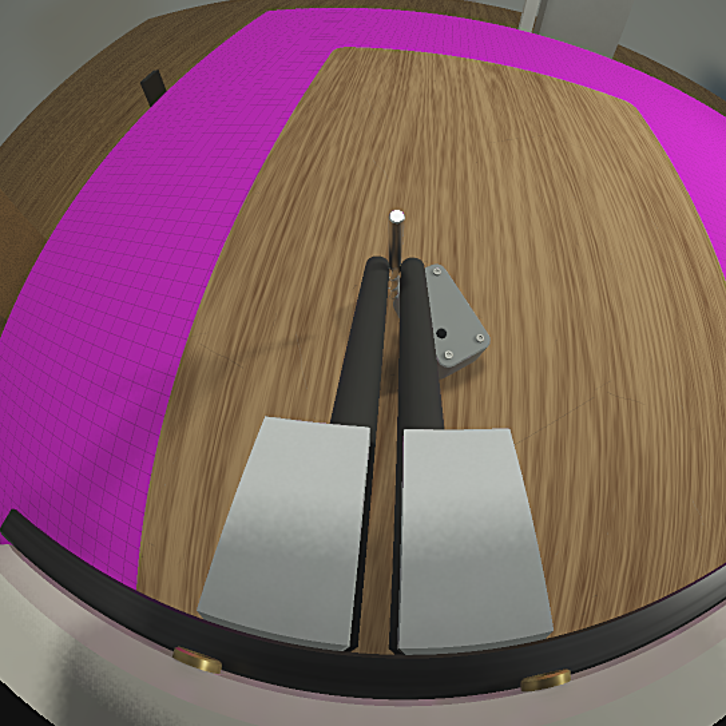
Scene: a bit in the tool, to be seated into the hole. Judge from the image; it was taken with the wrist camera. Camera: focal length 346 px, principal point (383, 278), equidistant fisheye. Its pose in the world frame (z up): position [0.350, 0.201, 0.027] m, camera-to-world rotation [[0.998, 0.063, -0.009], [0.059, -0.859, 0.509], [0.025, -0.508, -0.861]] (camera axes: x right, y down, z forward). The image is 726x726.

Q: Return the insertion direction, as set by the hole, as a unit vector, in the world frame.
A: [0.00, 0.00, -1.00]
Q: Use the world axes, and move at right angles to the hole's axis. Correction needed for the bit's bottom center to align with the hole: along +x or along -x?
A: +x
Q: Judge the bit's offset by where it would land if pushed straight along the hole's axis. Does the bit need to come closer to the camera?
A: Yes.
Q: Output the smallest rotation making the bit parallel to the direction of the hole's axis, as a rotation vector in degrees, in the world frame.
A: [-9, 2, 0]
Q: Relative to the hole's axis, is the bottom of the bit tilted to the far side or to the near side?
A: far side
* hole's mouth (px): (441, 333)
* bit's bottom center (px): (393, 297)
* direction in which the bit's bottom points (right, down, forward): [0.01, 0.37, 0.93]
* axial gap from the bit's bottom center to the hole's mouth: 5 mm
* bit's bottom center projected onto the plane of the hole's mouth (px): (392, 302)
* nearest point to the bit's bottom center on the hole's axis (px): (443, 329)
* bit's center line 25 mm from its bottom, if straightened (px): (396, 269)
